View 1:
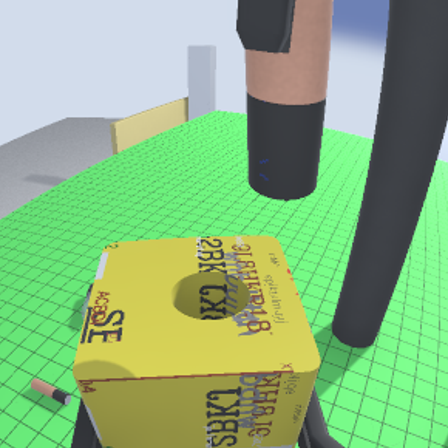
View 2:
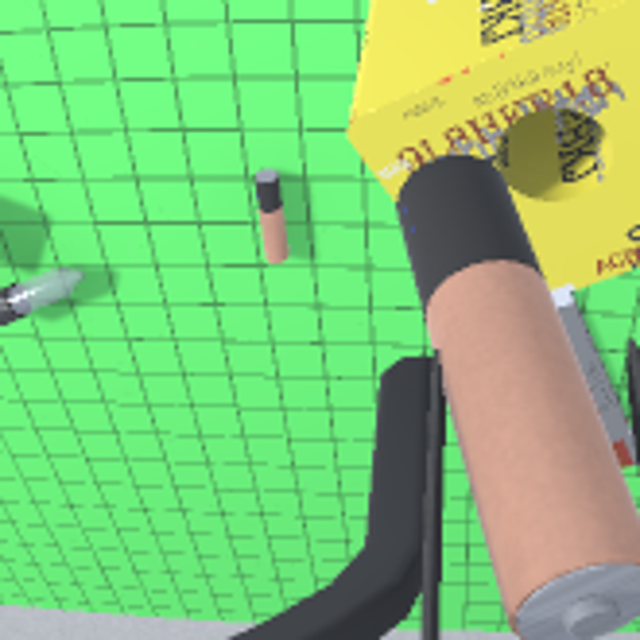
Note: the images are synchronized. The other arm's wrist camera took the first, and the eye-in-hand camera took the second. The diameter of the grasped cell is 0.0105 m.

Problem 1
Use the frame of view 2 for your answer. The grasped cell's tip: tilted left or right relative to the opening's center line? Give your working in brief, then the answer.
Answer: Tip at (451, 198)
30 mm back along its center line: (533, 444)
If it were straight, that would be at (445, 460)
The difference has a component of 89.0 px right
At about 13.8 px/mm, that's 89.0 / 13.8 = 6.4 mm
Its back end leans asin(6.4 / 30) = 12° that way, so its tip points left
So: left
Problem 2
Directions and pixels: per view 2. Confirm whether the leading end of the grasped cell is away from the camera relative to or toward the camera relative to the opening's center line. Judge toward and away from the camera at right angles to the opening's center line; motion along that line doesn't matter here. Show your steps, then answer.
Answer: View 2: tip at (451, 198), opening at (554, 156)
View 1: tip at (282, 182), opening at (210, 293)
Let g be the gap along the axis, d the offset away from view 2's camera, and s the offset to the right in view 2
s ≈ -10.5 mm
In view 2 it looks 3.0 mm out along the axis: 0.6 g + 0.8 d + 0.06 s = 3.0
In view 1 it looks 11.2 mm across the axis (right is positive): -0.93 d - 0.37 s = 11.2
Solving: g = 16.5 mm, d = -7.9 mm
So: toward
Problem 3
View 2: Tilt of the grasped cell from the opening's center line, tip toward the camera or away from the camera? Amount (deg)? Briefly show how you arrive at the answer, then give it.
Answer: If it were straight, the grasped cell would be seen about 39° from end-on
It's seen about 38° from end-on
Its back end leans 39 - 38 = 1° toward the camera, so its tip points away from the camera
So: away, 1 deg
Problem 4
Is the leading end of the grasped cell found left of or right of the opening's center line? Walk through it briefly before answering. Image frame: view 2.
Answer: Tip at (451, 198), opening at (554, 156)
Gap along the axis ≈ 16.6 mm
Pushed straight in, it lands at (454, 100)
Its miss has a component of 97.7 px left
Scale that way ≈ 9.31 px/mm
Offset = 97.7 / 9.31 = 10.5 mm
So: left
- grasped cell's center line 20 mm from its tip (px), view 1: (287, 59)
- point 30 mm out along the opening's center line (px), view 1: (207, 105)
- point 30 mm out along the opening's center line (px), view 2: (572, 357)
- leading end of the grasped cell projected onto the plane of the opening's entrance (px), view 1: (273, 270)
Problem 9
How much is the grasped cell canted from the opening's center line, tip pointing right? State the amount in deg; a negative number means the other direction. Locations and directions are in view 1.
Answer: +2
